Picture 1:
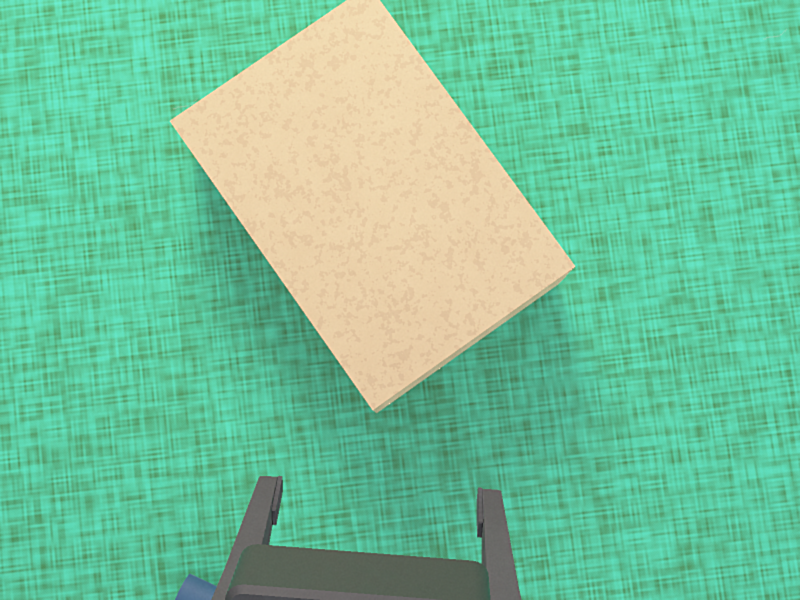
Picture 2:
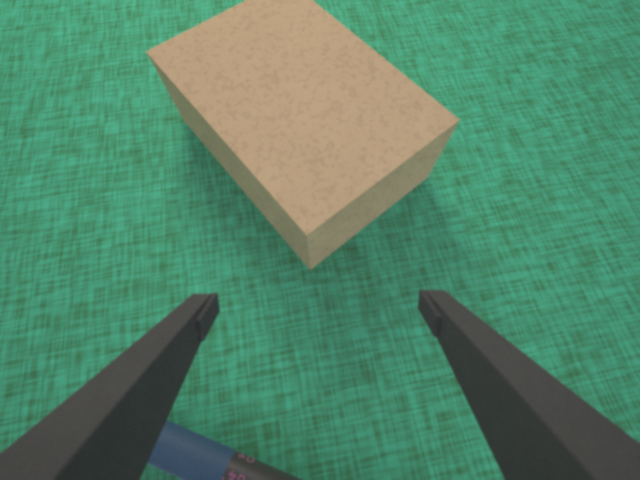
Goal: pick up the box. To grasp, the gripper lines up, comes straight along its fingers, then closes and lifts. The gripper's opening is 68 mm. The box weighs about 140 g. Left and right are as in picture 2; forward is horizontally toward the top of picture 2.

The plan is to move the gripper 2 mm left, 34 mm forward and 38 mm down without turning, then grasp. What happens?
It slips out as the fingers close.

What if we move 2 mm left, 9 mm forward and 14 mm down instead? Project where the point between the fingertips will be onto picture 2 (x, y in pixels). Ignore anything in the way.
[313, 283]

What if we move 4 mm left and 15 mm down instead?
[309, 307]

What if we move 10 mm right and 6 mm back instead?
[347, 316]

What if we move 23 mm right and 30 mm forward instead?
[380, 221]
